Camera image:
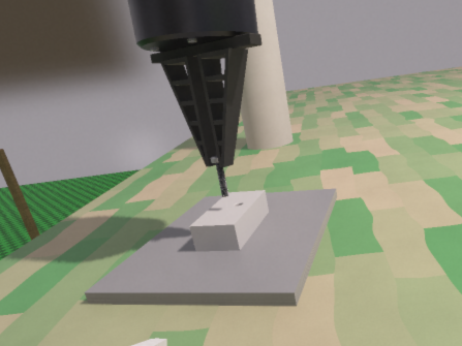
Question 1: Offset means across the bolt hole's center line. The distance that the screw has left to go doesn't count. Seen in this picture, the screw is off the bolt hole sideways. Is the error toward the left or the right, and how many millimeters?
Toward the left, 7.4 mm
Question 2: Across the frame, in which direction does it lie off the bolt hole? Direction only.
left
